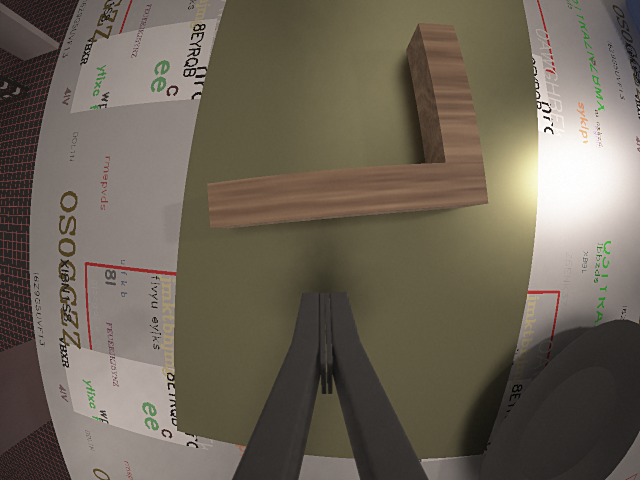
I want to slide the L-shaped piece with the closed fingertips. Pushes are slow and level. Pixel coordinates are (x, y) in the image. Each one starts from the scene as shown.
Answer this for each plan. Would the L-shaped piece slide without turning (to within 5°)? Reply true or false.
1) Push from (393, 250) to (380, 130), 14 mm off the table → true
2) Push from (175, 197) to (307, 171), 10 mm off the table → true
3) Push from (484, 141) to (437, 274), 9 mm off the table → false
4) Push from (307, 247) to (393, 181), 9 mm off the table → true
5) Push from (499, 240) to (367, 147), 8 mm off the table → false
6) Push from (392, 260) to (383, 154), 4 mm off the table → true
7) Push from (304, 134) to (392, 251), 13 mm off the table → false
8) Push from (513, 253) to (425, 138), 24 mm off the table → false
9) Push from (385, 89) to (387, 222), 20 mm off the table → true
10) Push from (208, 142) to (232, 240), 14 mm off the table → false
